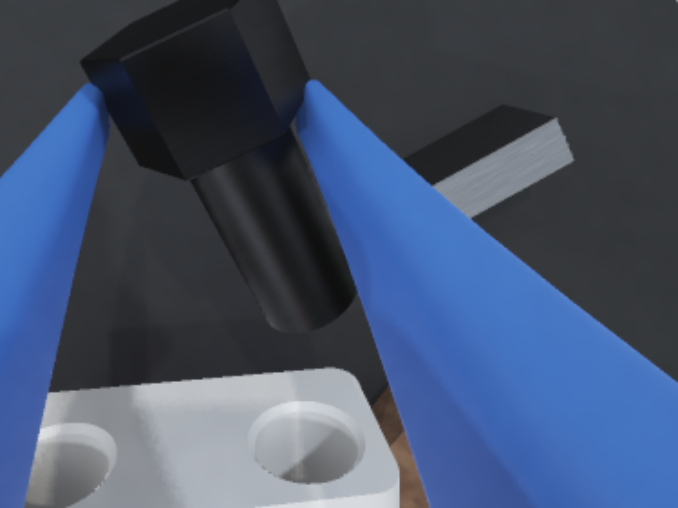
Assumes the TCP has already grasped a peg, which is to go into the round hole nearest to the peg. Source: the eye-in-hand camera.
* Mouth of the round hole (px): (306, 438)
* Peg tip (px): (310, 293)
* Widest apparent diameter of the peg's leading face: 101 px
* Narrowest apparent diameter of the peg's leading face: 66 px
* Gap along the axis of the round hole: 43.0 mm
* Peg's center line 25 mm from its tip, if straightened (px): (309, 202)
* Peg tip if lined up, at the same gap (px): (304, 293)
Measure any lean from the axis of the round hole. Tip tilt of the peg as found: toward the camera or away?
As found, the tip is tilted 16° away from the camera.
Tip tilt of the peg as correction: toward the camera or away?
As correction, the tip should be tilted 16° toward the camera.
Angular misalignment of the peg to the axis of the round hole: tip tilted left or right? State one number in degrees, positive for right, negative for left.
+21
